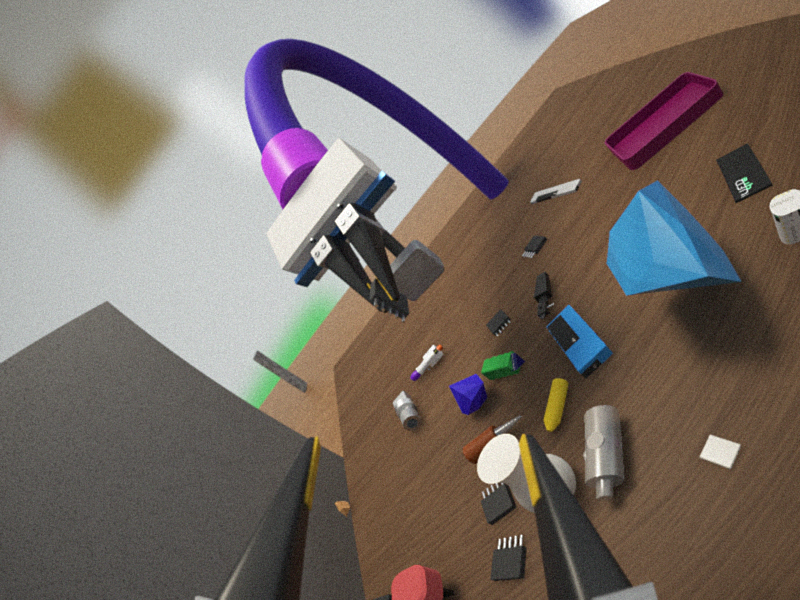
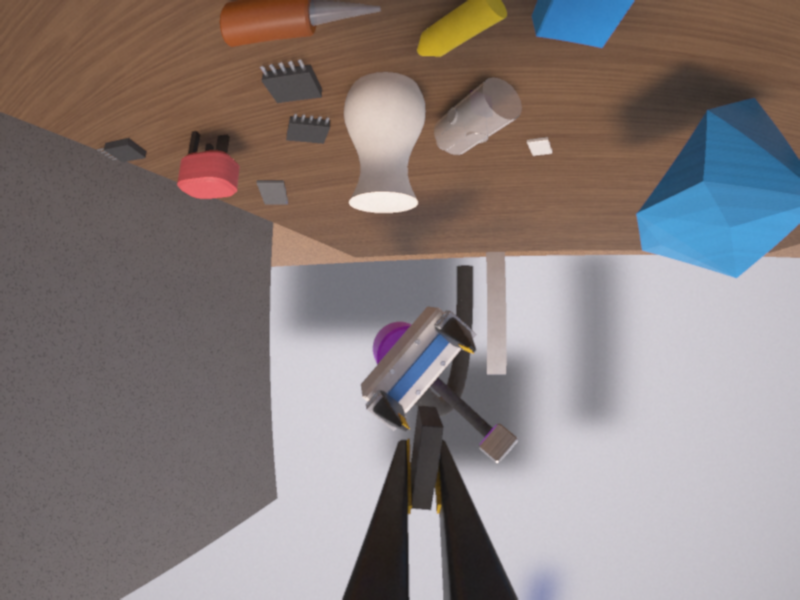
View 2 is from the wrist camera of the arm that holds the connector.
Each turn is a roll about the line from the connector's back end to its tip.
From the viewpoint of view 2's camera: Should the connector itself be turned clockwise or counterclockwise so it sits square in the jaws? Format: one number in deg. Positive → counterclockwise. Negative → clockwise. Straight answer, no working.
6
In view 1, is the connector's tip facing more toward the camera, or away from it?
toward
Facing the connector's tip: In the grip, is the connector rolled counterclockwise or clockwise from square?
counterclockwise
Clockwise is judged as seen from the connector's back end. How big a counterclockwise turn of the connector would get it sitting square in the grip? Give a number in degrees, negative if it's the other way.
6
